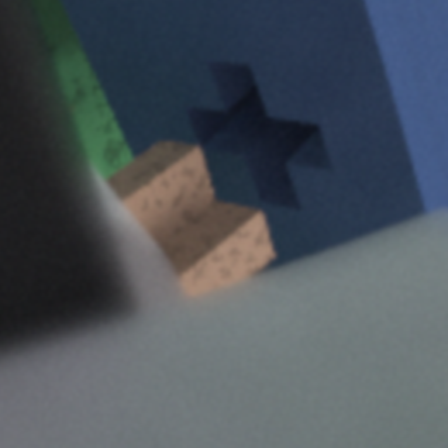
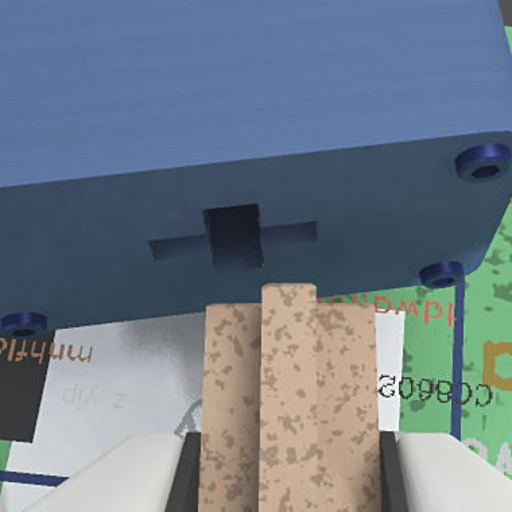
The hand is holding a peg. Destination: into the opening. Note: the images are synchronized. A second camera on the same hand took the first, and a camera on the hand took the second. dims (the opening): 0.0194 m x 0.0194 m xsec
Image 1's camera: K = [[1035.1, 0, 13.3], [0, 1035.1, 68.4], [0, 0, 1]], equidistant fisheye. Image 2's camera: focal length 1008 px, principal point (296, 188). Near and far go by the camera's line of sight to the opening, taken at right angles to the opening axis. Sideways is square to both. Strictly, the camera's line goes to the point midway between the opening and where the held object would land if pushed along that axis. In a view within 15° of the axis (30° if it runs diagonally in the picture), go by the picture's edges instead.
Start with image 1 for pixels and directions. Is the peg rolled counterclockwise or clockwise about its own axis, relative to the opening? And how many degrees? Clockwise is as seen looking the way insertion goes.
1° counterclockwise
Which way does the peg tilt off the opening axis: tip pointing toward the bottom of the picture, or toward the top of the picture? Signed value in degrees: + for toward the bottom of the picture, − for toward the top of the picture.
6
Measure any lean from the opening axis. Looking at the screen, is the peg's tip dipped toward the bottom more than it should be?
Yes
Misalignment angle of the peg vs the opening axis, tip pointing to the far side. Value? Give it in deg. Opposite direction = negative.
4
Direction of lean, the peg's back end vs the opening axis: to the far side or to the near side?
Near side
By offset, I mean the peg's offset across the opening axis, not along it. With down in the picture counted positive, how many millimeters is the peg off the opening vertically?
2 mm
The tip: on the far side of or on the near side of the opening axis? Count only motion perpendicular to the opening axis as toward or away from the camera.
Far side
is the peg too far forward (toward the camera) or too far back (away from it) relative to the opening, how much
too far back, 6 mm
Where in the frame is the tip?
(206, 216)
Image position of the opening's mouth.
(255, 137)
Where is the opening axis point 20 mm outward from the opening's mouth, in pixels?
(138, 254)
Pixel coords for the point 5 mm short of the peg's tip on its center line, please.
(175, 240)
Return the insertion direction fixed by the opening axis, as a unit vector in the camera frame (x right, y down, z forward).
[0.70, -0.55, 0.46]
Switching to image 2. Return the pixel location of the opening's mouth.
(235, 241)
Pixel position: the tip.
(291, 309)
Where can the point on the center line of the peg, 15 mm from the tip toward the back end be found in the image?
(290, 441)
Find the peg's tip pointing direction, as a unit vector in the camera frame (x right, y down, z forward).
[0.00, -0.91, 0.42]
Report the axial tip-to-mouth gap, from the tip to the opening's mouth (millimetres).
8
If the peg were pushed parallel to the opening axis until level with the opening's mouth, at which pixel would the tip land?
(282, 246)
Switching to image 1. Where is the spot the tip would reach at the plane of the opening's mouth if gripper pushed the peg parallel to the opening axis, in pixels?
(248, 172)
